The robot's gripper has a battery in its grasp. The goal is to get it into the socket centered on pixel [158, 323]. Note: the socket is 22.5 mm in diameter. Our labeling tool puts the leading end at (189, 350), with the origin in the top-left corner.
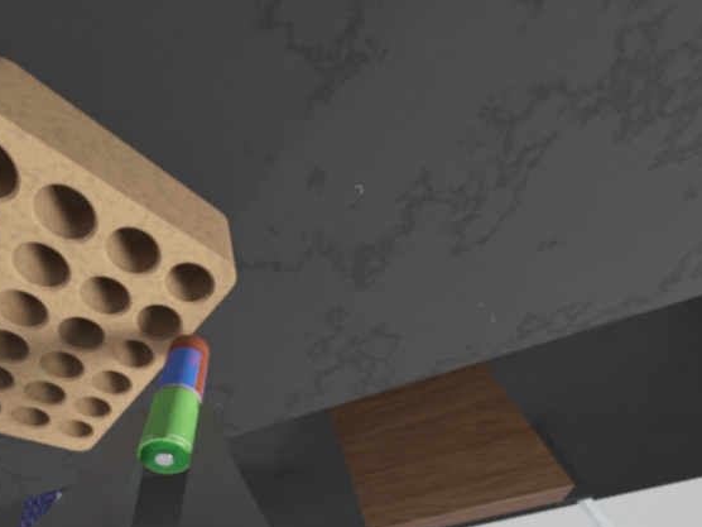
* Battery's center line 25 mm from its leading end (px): (182, 381)
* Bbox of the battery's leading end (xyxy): [169, 334, 209, 366]
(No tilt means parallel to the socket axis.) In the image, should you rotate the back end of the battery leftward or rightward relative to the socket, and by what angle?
Rightward, 8°
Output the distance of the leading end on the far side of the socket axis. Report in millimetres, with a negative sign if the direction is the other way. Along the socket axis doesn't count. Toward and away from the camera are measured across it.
10.7
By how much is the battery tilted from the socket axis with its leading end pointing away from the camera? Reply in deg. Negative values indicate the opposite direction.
8
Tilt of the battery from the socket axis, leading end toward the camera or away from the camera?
Away
